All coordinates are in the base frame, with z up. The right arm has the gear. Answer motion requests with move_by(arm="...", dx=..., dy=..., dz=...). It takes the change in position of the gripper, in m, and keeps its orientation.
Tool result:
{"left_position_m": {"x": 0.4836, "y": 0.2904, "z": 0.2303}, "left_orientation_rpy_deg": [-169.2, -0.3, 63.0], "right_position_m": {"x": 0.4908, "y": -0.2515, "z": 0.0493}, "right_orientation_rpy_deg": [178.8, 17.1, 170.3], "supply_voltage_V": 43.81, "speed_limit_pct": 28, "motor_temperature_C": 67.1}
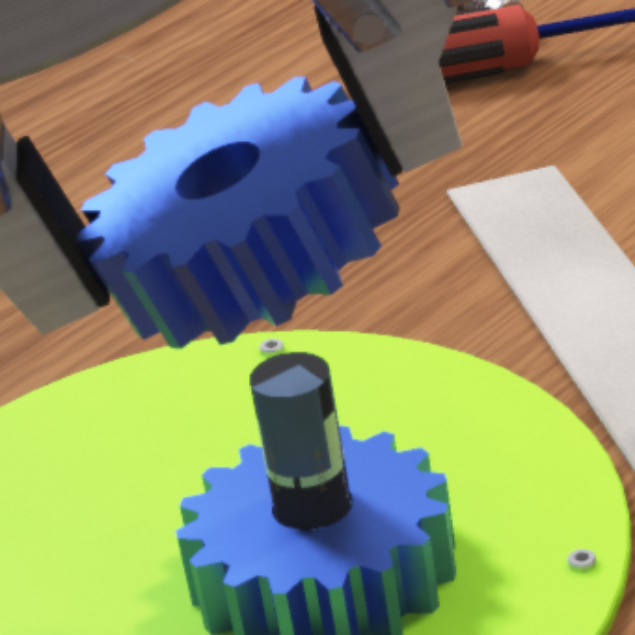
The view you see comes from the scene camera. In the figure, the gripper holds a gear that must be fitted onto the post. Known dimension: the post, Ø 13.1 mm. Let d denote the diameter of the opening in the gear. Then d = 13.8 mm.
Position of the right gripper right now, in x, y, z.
{"x": 0.4908, "y": -0.2515, "z": 0.0493}

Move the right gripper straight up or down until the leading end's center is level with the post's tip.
move_by(arm="right", dx=0.0000, dy=0.0000, dz=-0.0272)

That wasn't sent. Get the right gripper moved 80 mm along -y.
move_by(arm="right", dx=0.0000, dy=-0.0800, dz=0.0000)
